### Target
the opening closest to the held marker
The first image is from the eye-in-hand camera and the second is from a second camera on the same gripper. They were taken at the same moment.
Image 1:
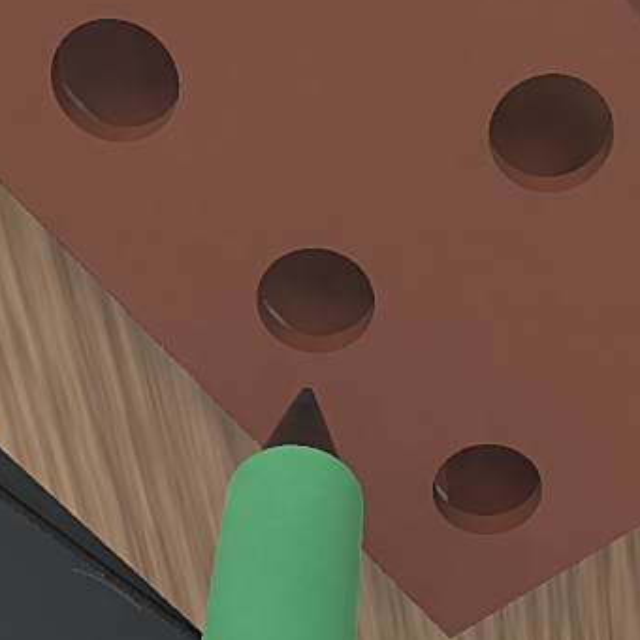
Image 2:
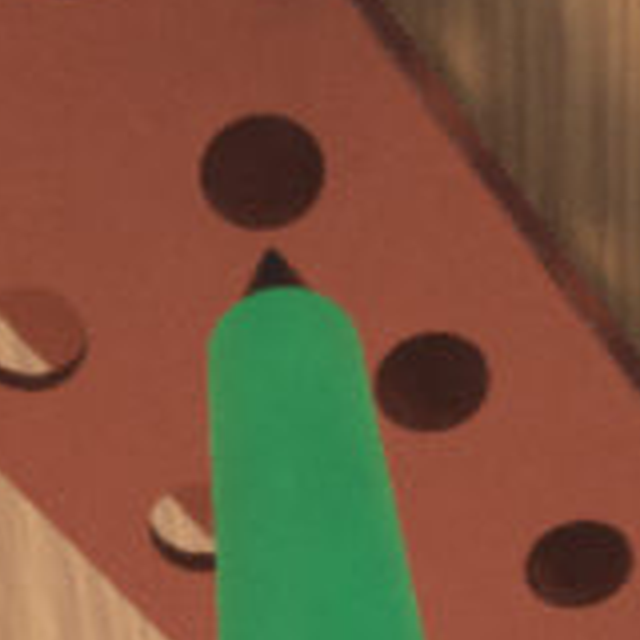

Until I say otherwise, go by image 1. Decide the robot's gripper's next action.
It's lined up and straight, so slide it straight in.
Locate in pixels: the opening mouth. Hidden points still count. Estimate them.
(315, 301)
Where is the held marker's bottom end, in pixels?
(307, 392)
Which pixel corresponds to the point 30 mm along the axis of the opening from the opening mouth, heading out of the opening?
(302, 419)
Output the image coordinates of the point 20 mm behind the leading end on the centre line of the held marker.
(297, 483)
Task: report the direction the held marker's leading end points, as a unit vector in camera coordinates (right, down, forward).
[0.00, -0.59, 0.81]
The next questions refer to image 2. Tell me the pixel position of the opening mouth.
(262, 173)
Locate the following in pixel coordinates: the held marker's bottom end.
(271, 253)
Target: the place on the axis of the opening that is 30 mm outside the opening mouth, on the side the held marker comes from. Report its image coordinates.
(276, 278)
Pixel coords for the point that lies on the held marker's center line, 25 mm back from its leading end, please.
(284, 361)
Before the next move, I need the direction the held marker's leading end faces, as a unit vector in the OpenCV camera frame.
[0.00, -0.50, 0.87]
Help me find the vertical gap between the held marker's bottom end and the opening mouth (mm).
23.7
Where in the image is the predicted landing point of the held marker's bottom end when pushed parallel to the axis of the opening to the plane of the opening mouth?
(260, 173)
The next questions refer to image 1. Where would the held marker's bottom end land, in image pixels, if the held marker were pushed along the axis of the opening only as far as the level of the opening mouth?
(317, 302)
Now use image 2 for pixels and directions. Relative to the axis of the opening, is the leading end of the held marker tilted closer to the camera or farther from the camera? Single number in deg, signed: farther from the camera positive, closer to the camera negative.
0.0
